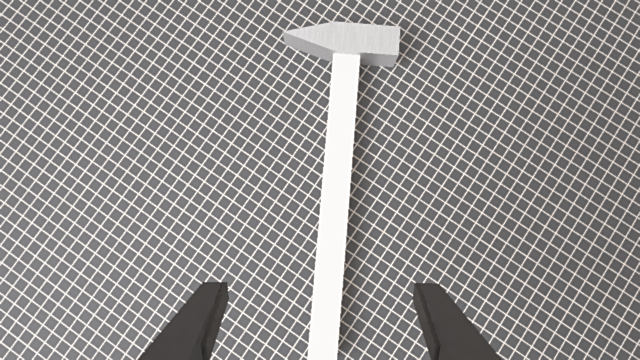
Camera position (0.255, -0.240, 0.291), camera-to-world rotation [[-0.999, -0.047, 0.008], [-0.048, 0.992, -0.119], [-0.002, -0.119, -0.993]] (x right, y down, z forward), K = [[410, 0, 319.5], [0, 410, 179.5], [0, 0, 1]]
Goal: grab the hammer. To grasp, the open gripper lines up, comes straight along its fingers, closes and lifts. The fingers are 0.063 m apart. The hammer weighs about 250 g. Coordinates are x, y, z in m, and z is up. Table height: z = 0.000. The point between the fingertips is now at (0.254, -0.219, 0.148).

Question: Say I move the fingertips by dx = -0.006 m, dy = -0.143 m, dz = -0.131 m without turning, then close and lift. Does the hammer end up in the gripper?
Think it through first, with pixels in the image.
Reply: Open fingertips: (294, 53) and (384, 54)
Their height above the table: 0.017 m
Way in: a finger hits the hammer at (395, 55).
Answer: No

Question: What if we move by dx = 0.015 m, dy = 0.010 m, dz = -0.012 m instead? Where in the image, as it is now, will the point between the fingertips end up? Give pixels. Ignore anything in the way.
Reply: (277, 311)

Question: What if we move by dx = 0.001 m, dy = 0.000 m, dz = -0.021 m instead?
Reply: (317, 282)

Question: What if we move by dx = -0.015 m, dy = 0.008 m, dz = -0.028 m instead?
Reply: (357, 302)

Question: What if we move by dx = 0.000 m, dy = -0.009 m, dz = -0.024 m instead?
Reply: (321, 258)

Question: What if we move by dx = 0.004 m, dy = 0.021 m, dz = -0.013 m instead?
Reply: (306, 342)

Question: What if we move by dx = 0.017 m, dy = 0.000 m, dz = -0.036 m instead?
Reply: (280, 275)
